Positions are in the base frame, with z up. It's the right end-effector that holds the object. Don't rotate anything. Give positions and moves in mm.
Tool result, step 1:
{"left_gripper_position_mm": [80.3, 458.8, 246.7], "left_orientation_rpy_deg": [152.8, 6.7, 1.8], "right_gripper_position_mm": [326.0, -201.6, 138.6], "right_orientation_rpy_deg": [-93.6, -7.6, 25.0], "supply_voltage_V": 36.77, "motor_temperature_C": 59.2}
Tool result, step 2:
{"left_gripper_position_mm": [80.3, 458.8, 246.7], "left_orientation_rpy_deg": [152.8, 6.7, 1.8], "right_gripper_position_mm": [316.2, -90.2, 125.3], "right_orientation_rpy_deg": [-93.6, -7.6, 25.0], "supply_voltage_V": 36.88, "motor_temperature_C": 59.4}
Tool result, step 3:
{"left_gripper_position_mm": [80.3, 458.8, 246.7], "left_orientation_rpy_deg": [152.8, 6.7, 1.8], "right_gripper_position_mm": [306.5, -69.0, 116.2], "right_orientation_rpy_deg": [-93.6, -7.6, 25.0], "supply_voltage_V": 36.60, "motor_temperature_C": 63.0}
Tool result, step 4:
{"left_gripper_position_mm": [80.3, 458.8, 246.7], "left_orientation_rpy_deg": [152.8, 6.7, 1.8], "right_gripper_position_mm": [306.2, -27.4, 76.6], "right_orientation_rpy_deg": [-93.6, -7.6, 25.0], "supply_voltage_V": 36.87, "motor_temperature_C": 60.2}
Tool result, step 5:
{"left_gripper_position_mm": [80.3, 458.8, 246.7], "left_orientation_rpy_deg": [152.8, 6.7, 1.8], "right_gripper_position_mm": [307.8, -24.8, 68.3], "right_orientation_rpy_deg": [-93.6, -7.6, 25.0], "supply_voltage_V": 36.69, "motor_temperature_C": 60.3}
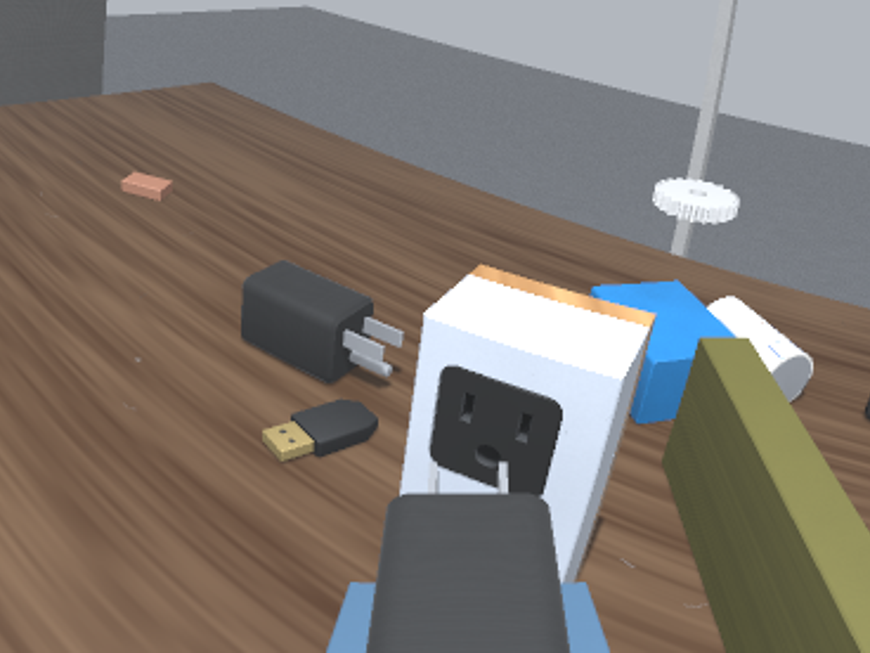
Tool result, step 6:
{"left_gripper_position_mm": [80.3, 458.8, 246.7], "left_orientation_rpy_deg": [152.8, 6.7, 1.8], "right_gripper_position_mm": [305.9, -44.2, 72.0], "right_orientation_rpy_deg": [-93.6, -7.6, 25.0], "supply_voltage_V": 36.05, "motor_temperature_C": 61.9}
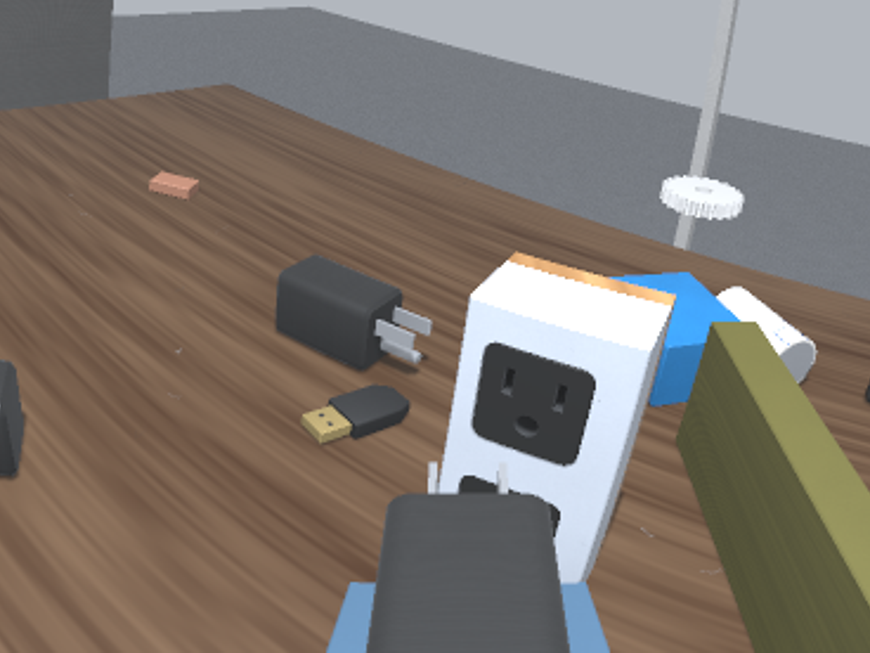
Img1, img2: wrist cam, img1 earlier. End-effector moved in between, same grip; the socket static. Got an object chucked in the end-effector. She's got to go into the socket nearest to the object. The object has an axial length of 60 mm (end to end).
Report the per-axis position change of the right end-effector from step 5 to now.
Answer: [-1.9, -19.4, 3.7]
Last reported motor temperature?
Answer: 61.9 C
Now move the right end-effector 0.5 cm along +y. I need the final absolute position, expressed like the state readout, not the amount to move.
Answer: [305.9, -39.2, 72.0]
